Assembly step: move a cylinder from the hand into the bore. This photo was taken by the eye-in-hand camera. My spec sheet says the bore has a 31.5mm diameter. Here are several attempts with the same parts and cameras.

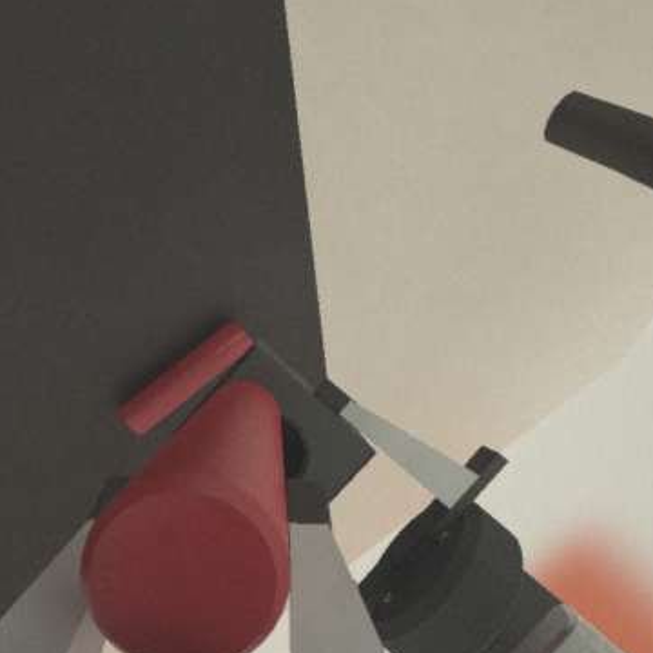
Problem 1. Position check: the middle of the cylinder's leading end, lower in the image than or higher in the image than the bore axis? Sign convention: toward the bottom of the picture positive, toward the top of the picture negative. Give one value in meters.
-0.016
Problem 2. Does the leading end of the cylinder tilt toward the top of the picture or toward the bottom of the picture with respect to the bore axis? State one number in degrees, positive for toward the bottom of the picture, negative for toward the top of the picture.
0
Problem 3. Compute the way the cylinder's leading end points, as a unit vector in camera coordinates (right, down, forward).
[0.00, -0.09, 1.00]

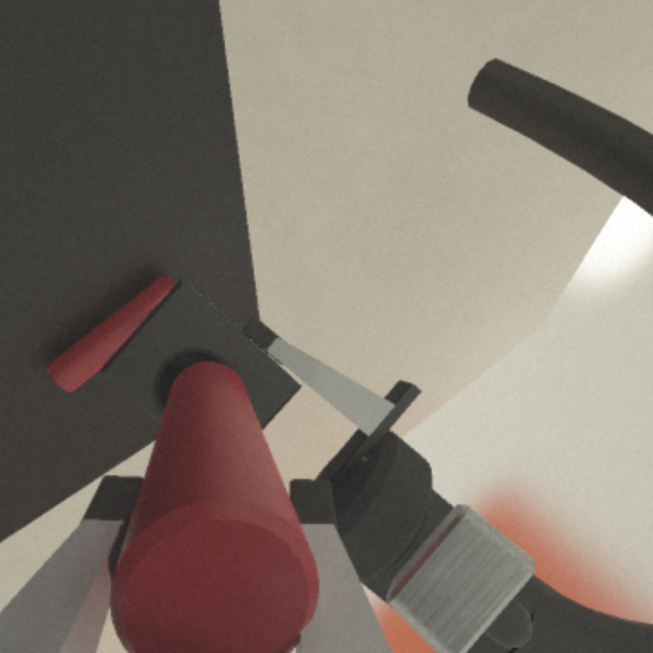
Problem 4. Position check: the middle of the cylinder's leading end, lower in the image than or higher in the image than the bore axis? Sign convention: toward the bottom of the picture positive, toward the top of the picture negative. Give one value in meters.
+0.002
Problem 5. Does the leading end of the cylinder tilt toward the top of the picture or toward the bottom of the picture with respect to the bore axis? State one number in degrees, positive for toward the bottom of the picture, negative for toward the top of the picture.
-2
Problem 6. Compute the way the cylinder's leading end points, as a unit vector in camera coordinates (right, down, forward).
[-0.15, -0.18, 0.97]

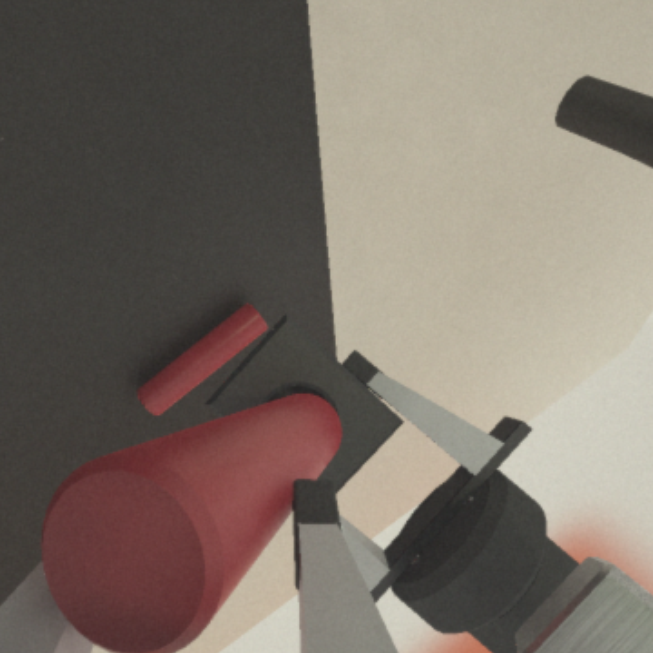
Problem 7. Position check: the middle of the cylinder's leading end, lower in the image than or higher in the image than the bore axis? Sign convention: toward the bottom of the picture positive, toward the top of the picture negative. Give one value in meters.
+0.001
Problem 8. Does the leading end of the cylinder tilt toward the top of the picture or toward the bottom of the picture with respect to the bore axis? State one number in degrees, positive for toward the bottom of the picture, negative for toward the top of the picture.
+4
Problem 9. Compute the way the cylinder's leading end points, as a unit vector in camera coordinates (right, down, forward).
[0.26, -0.03, 0.97]

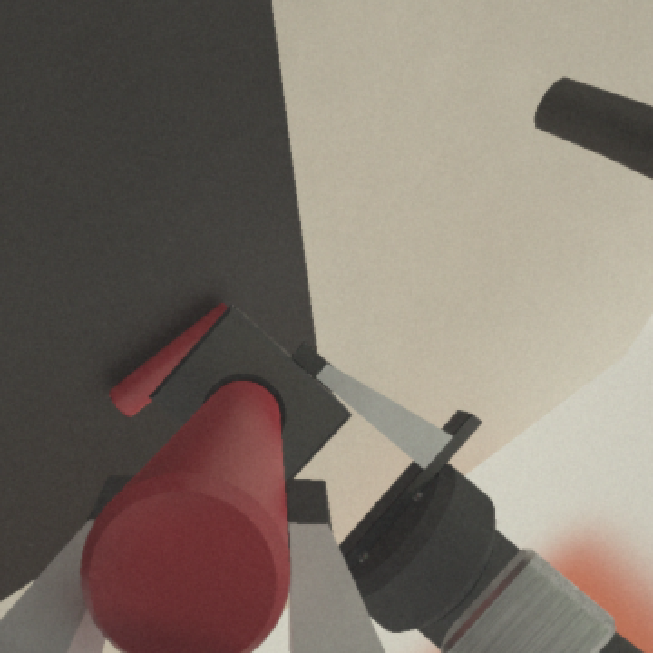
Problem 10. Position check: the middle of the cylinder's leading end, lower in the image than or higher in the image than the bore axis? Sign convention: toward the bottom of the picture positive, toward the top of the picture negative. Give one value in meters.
0.000
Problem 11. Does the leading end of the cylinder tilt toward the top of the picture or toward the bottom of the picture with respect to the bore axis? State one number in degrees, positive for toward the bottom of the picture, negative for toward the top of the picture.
0
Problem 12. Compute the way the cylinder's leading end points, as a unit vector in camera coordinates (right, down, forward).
[0.00, -0.09, 1.00]
